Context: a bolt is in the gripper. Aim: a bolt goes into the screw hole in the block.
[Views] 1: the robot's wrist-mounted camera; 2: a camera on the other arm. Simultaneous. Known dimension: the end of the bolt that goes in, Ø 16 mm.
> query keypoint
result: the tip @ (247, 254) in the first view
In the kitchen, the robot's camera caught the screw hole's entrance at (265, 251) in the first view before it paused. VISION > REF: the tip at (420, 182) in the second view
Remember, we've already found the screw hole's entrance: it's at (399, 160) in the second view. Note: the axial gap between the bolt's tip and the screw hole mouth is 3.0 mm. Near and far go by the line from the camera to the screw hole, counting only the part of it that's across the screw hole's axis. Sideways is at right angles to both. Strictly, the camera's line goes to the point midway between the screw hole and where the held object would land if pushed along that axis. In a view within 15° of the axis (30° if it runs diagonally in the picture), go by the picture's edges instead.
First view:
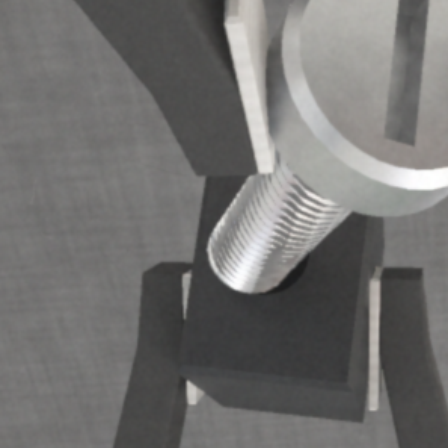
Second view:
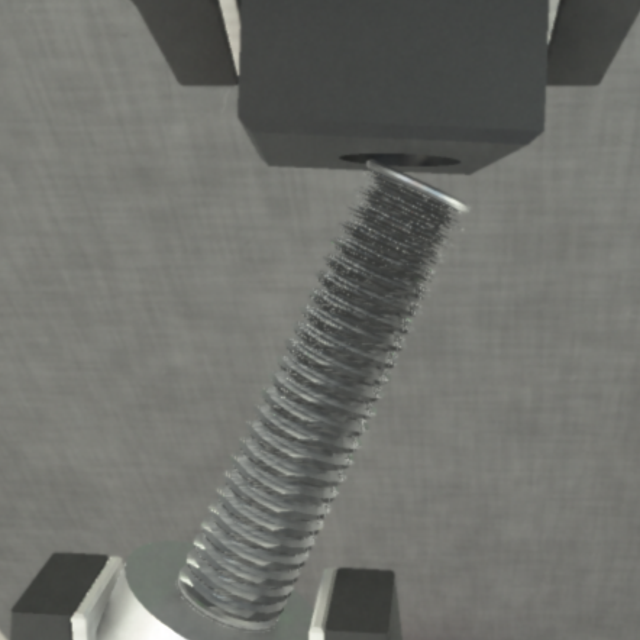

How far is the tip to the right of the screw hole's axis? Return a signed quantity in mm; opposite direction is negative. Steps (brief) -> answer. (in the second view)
Tip at (420, 182), screw hole at (399, 160)
Gap along the axis ≈ 3.0 mm
Pushed straight in, it lands at (421, 159)
Its miss has a component of 21.5 px to the right
Scale that way ≈ 7.34 px/mm
Offset = 21.5 / 7.34 = 2.9 mm
So: 2.9
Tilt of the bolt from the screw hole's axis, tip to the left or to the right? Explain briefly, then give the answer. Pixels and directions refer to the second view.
Tip at (420, 182)
50 mm back along its center line: (269, 508)
If it were straight, that would be at (407, 547)
The difference has a component of 139.8 px to the left
At about 7.22 px/mm, that's 139.8 / 7.22 = 19.4 mm
Its tail end leans asin(19.4 / 50) = 23° that way, so its tip points to the right
So: right
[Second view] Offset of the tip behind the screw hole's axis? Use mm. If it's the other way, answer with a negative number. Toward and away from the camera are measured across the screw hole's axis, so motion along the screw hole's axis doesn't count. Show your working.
The second view: tip at (420, 182), screw hole at (399, 160)
The first view: tip at (247, 254), screw hole at (265, 251)
Let g be the gap along the axis, d the offset away from the second view's camera, and s the offset to the right in the second view
s ≈ 2.9 mm
In the second view it looks 2.8 mm out along the axis: 0.99 g + 0.1 d = 2.8
In the first view it looks 0.9 mm out along the axis: 0.3 g + 0.85 d + 0.42 s = 0.9
Solving: g = 3.0 mm, d = -1.4 mm
So: -1.4
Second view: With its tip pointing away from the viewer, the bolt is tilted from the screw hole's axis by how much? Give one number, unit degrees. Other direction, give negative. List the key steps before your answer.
If it were straight, the bolt would be seen about 85° from end-on
It's seen about 89° from end-on
Its tail end leans 89 - 85 = 4° away from the viewer, so its tip points toward the viewer
So: -4
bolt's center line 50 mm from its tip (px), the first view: (335, 149)
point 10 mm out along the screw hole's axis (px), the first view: (258, 236)
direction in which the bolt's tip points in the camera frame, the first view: [-0.37, 0.19, 0.91]
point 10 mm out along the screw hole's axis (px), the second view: (397, 233)
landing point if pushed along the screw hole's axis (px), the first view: (250, 258)
